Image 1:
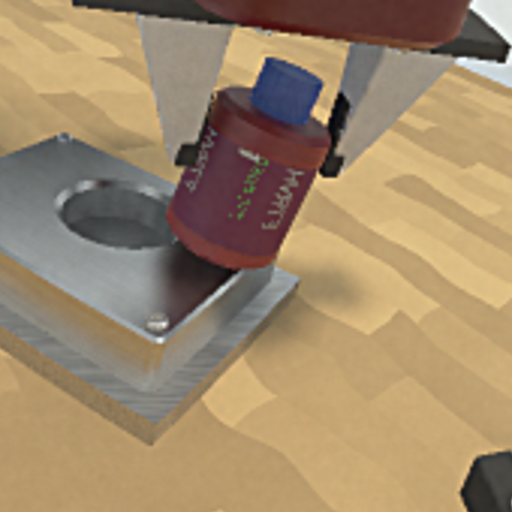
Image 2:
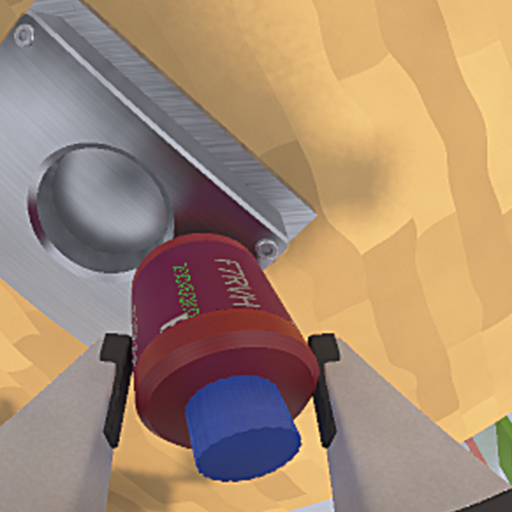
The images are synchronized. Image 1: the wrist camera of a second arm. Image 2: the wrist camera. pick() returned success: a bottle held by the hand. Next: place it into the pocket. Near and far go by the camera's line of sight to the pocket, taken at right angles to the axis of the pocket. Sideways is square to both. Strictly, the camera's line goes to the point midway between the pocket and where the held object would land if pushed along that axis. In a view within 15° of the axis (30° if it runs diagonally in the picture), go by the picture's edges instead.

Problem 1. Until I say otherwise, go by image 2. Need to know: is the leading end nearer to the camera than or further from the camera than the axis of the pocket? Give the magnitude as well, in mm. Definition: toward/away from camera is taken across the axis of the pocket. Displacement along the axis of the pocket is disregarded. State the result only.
7.7 mm further
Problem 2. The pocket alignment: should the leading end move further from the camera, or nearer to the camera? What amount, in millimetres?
7.7 mm nearer
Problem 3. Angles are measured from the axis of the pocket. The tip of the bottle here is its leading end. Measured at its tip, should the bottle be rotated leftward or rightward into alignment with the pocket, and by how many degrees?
Rightward, 11°
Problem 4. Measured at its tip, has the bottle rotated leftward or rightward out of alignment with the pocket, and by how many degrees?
Leftward, 11°
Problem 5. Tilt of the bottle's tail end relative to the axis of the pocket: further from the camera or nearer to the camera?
nearer
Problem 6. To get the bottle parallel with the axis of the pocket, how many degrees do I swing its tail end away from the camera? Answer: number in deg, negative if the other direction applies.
5
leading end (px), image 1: x=218, y=239
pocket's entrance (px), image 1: x=121, y=211
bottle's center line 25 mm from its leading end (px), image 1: x=252, y=165
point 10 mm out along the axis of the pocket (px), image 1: x=126, y=183
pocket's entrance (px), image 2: x=96, y=218
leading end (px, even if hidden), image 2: x=196, y=287
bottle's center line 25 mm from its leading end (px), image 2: x=214, y=347
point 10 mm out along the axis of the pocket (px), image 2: x=85, y=234
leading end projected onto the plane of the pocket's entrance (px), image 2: x=197, y=280
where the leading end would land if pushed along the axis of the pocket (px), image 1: x=216, y=248
